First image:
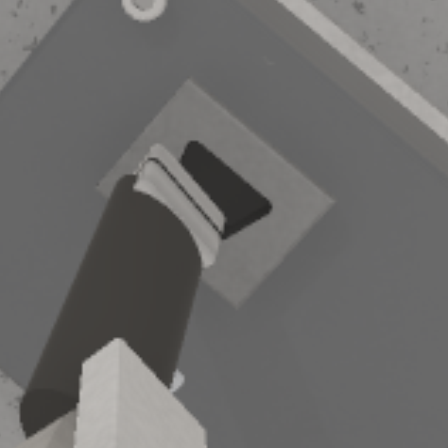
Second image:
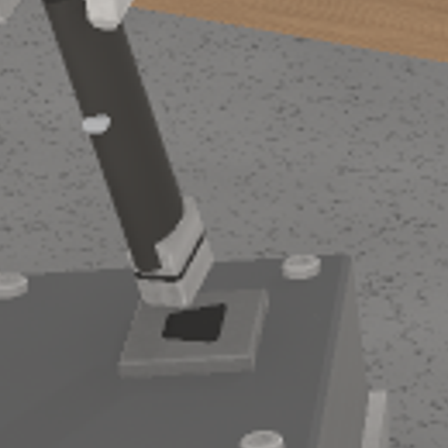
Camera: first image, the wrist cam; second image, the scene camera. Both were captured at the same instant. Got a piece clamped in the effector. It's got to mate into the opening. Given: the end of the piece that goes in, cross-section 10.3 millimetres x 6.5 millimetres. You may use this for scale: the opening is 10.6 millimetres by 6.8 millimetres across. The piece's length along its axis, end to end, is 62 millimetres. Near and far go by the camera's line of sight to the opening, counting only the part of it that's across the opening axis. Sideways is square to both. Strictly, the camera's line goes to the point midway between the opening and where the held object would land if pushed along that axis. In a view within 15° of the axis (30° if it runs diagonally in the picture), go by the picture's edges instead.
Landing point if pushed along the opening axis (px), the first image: (174, 188)

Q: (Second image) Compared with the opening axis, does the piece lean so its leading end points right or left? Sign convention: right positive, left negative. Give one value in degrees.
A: 10
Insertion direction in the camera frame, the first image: [0.18, -0.16, 0.97]
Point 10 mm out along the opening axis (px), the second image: (182, 242)
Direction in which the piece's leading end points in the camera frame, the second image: [0.31, 0.87, 0.38]
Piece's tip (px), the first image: (168, 196)
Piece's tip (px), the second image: (177, 285)
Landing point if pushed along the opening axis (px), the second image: (180, 313)
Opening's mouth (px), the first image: (212, 196)
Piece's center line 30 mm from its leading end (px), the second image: (98, 58)

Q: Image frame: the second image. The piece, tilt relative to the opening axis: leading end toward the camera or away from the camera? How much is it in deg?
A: Away, 6°

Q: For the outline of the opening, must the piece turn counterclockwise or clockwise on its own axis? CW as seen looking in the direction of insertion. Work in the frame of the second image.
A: Counterclockwise
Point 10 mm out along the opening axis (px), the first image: (198, 223)

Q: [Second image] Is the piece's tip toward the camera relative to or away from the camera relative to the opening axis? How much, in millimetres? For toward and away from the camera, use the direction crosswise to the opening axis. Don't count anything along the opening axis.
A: Away, 3.6 mm

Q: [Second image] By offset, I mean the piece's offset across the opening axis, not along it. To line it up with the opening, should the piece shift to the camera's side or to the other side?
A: the camera's side
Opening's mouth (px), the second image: (193, 324)

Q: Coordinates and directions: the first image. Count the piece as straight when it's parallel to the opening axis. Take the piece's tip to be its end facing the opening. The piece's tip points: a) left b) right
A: a

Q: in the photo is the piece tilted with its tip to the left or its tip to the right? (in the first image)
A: left
